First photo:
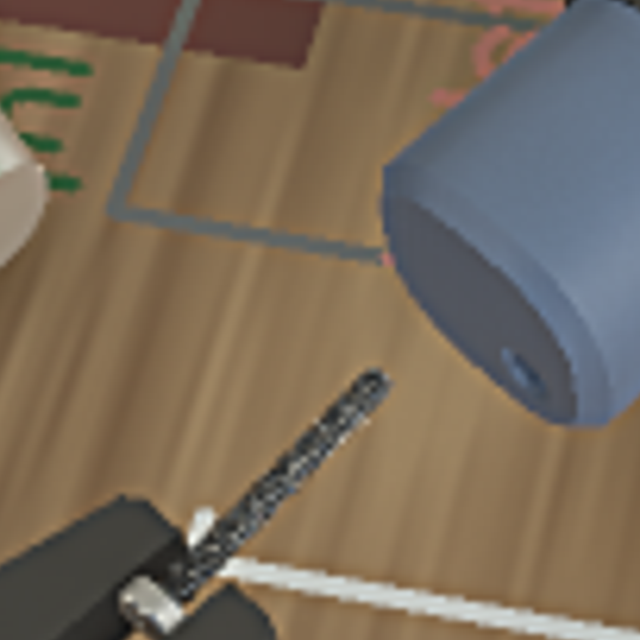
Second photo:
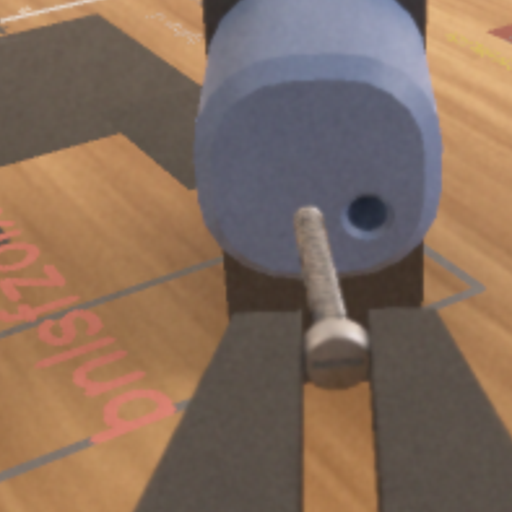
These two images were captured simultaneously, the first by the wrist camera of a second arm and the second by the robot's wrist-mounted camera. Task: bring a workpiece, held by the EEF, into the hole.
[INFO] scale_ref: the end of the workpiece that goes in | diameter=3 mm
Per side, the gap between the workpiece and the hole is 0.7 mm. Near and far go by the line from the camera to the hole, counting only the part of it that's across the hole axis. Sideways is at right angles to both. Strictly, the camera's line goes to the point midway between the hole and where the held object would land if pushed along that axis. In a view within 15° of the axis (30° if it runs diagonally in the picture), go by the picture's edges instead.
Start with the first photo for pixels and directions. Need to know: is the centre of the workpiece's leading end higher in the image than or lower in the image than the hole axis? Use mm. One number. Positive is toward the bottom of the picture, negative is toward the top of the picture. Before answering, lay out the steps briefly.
Tip at (381, 378), hole at (525, 376)
Gap along the axis ≈ 9.8 mm
Pushed straight in, it lands at (468, 299)
Its miss has a component of 95.8 px toward the top of the picture
Scale that way ≈ 12.18 px/mm
Offset = 95.8 / 12.18 = 7.9 mm
Answer: -7.9

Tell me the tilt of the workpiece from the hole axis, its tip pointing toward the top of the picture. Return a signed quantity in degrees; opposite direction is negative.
3

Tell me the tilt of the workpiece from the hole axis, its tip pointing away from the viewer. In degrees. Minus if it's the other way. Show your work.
If it were straight, the workpiece would be seen about 76° from end-on
It's seen about 70° from end-on
Its tail end leans 76 - 70 = 6° toward the viewer, so its tip points away from the viewer
Answer: 6
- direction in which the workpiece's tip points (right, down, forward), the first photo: [0.60, -0.63, 0.49]
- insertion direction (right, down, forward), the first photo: [0.68, -0.61, 0.41]
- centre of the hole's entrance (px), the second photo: (367, 216)
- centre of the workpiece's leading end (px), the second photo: (307, 219)
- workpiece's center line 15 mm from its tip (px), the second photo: (323, 292)
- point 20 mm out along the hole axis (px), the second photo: (376, 321)
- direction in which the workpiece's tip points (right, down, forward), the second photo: [-0.08, -0.46, 0.88]
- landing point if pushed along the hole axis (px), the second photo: (307, 173)

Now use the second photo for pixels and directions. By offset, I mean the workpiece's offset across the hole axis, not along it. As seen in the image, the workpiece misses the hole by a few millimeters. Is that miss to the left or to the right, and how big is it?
To the left, 6.2 mm

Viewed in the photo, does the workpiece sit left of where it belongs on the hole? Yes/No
Yes

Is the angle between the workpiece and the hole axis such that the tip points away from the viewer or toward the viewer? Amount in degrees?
4° away

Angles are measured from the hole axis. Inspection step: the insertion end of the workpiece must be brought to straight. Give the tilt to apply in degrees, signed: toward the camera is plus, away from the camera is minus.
4°
